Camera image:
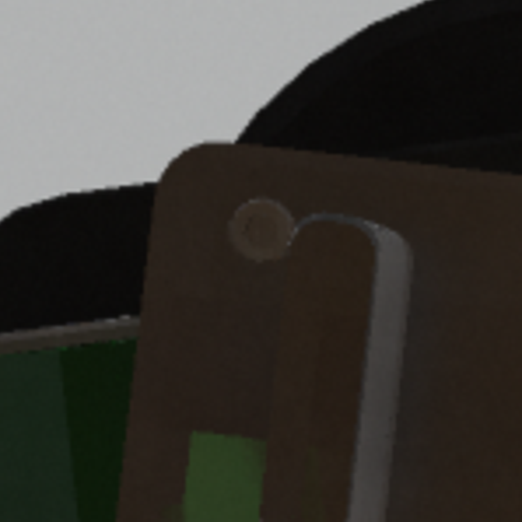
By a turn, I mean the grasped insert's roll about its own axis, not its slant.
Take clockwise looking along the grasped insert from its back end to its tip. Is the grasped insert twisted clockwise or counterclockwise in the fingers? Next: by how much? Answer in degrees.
counterclockwise, 14°

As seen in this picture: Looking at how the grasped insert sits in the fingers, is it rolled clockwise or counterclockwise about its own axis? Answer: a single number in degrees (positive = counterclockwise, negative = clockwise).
-14

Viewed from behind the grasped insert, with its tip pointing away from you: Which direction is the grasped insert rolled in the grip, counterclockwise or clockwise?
counterclockwise

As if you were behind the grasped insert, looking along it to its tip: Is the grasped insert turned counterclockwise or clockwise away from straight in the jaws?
counterclockwise
